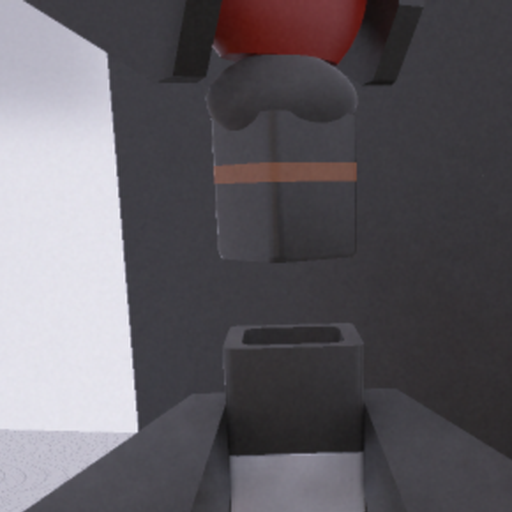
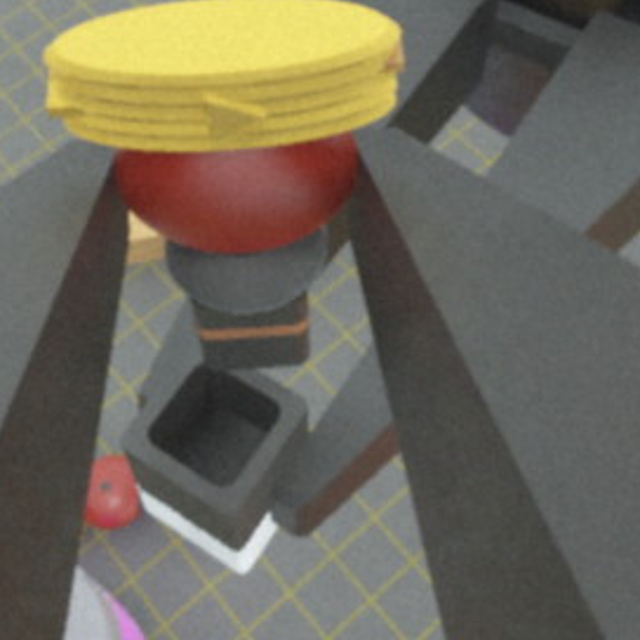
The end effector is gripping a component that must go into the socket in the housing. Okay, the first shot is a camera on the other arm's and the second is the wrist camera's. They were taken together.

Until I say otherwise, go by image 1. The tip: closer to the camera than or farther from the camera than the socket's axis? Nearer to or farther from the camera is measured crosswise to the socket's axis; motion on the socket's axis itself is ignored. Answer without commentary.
closer

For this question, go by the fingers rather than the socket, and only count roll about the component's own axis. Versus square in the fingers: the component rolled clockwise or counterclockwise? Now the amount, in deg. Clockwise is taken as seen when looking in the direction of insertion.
0 degrees
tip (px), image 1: [287, 257]
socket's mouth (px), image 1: [292, 335]
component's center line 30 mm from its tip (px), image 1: [280, 29]
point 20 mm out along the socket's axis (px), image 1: [288, 208]
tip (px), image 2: [255, 323]
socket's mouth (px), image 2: [214, 422]
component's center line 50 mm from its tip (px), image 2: [228, 98]
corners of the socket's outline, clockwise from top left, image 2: [202, 356], [287, 407], [227, 494], [140, 437]
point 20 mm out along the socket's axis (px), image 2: [201, 361]
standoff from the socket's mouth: 13.4 mm
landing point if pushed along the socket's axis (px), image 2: [260, 365]
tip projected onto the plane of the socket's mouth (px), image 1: [290, 348]

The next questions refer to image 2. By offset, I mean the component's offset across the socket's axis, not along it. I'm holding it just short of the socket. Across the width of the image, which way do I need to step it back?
To the left.
